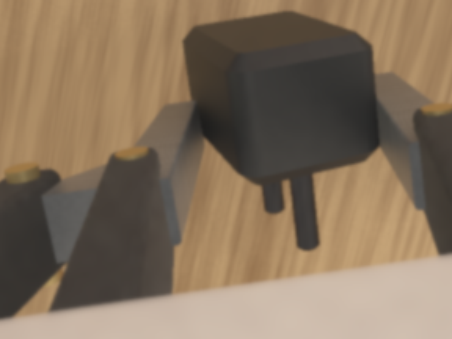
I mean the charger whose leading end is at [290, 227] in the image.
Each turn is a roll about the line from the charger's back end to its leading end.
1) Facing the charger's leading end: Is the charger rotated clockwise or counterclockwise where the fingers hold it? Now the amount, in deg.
Clockwise, 17°
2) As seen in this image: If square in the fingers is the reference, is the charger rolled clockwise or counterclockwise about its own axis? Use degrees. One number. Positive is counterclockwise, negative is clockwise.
17
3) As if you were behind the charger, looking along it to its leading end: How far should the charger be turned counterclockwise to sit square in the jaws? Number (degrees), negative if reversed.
-17
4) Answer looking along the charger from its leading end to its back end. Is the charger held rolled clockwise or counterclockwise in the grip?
Clockwise
